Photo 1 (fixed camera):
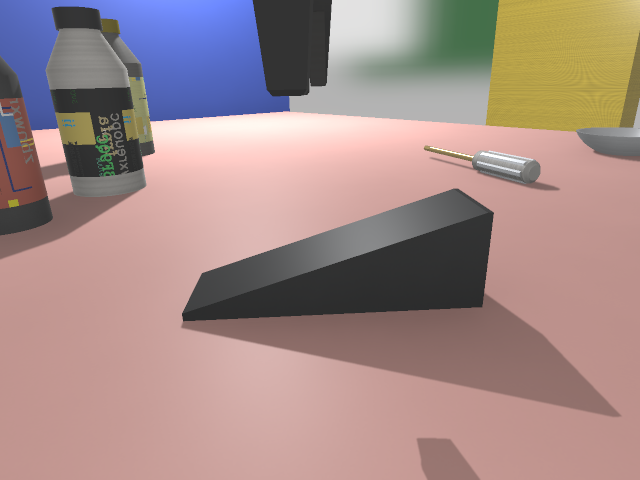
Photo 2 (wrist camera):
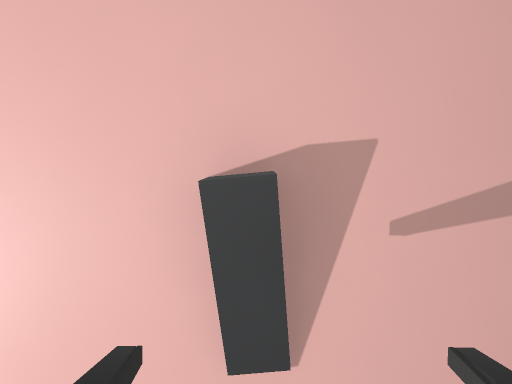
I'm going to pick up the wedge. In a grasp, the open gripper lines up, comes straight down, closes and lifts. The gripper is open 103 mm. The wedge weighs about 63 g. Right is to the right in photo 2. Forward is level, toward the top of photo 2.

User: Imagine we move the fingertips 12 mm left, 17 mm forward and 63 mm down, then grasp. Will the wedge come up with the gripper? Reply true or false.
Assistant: true
